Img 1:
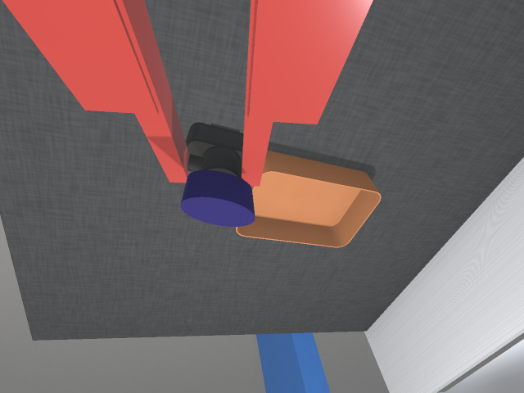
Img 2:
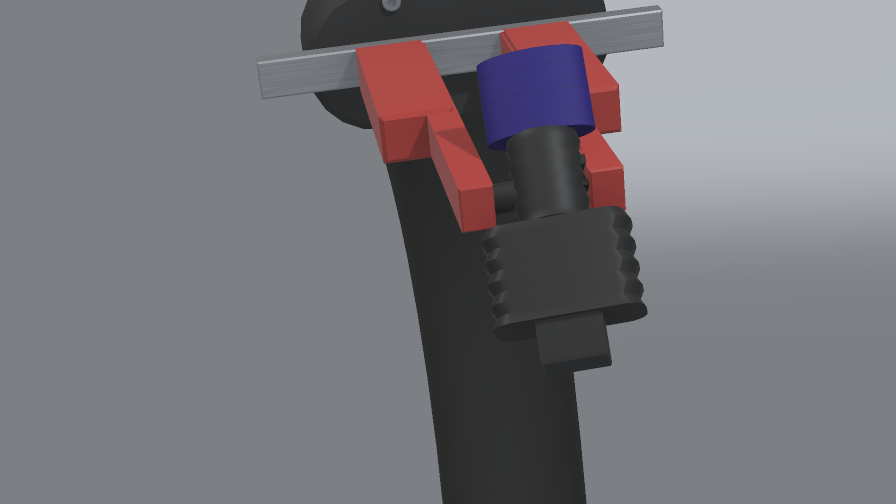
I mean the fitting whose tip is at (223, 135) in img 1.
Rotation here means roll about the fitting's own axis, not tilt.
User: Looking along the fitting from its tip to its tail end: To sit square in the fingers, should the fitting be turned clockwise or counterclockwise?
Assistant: Clockwise
